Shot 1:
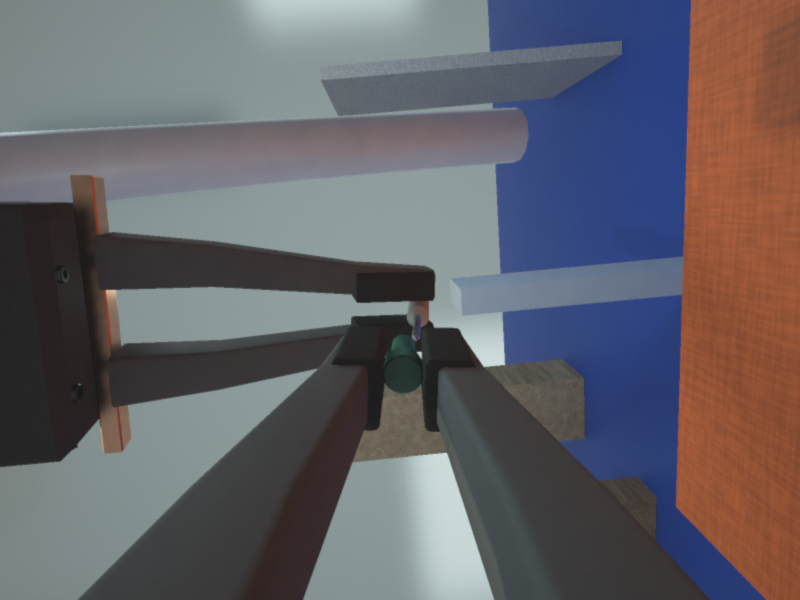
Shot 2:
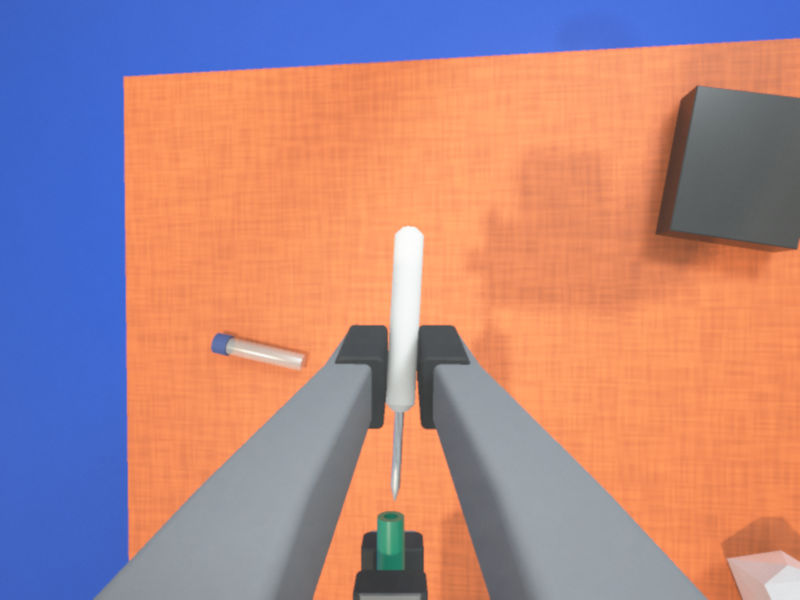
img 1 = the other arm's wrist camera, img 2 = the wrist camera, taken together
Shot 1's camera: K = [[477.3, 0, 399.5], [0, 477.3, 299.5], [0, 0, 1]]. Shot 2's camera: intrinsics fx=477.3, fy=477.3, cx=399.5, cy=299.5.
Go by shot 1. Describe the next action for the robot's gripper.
Swing the gripped probe's tail end 3° left and 3° farther from the camera, pivoting on its leading end. Move the gripped probe 3.6 mm left and 0.7 mm farther from the camera. Then slide it straight in.
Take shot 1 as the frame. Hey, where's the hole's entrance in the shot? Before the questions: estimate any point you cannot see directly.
(403, 345)
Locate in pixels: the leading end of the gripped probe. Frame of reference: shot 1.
(416, 340)
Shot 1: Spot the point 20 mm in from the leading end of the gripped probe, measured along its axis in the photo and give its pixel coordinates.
(417, 320)
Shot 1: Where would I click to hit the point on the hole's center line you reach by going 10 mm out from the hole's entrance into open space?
(403, 336)
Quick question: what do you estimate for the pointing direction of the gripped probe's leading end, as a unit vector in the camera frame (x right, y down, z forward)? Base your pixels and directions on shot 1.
[-0.06, 0.25, -0.97]
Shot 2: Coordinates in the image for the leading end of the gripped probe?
(394, 501)
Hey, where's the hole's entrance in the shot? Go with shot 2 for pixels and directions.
(390, 516)
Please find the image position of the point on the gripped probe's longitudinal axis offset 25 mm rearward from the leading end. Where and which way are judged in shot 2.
(400, 400)
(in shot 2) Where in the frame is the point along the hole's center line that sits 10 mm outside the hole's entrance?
(390, 474)
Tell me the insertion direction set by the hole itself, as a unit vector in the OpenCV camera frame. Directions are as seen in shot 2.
[0.00, 1.00, -0.04]
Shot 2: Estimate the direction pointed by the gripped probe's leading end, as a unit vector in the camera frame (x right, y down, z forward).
[-0.06, 1.00, -0.08]
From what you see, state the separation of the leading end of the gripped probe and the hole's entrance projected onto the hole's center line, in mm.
2.3
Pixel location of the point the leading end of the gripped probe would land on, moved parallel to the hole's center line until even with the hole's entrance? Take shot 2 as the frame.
(394, 510)
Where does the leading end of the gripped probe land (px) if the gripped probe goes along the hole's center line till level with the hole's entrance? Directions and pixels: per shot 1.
(416, 342)
